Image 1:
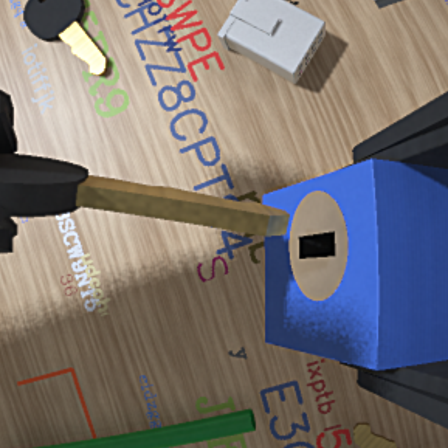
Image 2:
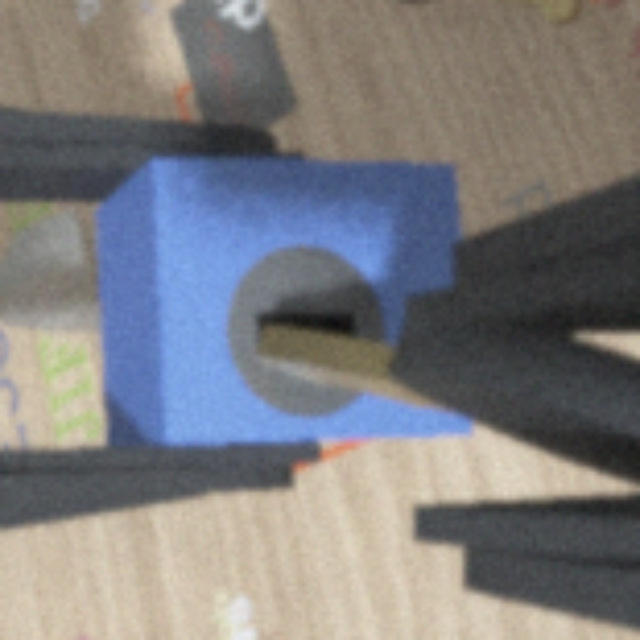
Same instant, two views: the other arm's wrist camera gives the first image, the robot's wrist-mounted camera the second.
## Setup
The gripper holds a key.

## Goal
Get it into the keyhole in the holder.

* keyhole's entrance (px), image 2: (307, 331)

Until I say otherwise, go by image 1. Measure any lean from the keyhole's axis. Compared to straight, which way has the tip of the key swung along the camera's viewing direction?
Toward the camera
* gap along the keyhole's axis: 7 mm

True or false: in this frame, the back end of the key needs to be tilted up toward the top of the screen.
False
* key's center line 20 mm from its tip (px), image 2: (445, 386)

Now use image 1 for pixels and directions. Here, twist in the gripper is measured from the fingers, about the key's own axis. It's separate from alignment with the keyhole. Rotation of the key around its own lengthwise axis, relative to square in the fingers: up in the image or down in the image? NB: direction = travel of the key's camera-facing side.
down
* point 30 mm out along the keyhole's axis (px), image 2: (472, 286)
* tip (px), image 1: (285, 222)
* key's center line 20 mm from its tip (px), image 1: (110, 193)

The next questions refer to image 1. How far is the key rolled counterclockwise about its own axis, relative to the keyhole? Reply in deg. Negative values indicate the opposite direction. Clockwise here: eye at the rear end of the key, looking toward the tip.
-20
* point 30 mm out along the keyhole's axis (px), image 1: (78, 245)
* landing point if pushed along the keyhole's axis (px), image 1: (336, 224)
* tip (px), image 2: (282, 354)
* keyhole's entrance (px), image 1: (316, 245)

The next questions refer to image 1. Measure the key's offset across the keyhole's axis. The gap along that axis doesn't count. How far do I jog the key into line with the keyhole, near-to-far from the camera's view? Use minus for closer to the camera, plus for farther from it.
+4 mm

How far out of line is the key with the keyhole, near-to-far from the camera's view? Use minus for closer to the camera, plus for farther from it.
-4 mm
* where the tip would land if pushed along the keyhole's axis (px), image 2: (253, 360)

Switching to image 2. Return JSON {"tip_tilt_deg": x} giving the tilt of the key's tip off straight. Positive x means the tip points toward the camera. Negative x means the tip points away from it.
{"tip_tilt_deg": 10}

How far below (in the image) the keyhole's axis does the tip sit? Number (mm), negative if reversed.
1

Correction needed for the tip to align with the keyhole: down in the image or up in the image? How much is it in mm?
1 mm up
